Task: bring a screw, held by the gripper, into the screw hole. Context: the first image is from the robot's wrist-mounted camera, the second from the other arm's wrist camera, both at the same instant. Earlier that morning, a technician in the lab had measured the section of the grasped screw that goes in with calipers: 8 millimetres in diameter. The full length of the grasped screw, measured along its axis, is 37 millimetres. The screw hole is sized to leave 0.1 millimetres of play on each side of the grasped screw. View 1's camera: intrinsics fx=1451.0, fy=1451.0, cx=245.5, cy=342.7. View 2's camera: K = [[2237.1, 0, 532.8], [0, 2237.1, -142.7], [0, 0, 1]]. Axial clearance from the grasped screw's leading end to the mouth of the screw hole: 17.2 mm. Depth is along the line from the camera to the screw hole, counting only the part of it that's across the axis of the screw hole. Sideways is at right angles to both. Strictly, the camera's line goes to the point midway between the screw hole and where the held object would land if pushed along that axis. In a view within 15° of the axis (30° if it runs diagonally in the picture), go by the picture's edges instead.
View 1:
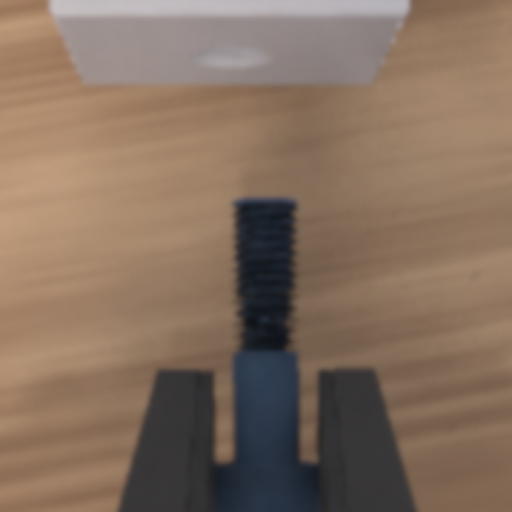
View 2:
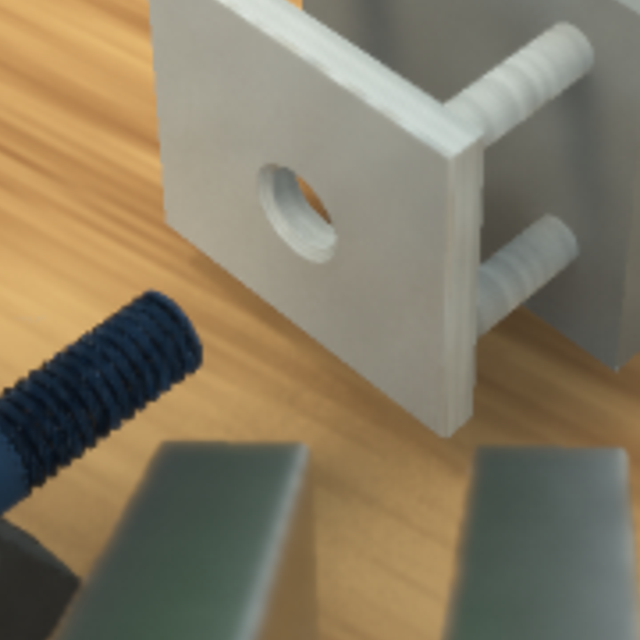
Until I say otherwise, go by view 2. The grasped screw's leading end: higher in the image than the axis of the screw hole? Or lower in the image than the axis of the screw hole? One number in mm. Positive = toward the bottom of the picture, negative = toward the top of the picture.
1.9
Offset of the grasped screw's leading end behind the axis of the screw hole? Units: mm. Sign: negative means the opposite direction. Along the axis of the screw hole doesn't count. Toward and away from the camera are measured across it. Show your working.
View 2: tip at (173, 328), screw hole at (295, 213)
View 1: tip at (264, 200), screw hole at (231, 57)
Let g be the gap along the axis, d the offset away from view 2's camera, and s the offset downward in view 2
s ≈ 1.9 mm
In view 2 it looks 13.4 mm out along the axis: 0.89 g + 0.47 d = 13.4
In view 1 it looks 3.7 mm across the axis (right is positive): -0.58 d + 0.81 s = 3.7
Solving: g = 17.0 mm, d = -3.7 mm
So: -3.7
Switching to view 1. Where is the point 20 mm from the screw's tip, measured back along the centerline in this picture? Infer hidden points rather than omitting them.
(265, 373)
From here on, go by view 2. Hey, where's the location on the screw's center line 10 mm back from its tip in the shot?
(76, 398)
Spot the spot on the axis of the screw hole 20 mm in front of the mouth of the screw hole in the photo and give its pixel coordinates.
(118, 340)
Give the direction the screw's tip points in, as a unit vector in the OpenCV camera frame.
[0.67, -0.43, 0.61]
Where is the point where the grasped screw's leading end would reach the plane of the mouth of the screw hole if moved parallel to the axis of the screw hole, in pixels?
(325, 218)
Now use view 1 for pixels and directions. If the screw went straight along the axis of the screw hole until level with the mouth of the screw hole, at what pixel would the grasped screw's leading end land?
(264, 53)
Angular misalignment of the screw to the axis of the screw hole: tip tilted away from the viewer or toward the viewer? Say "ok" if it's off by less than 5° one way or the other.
ok
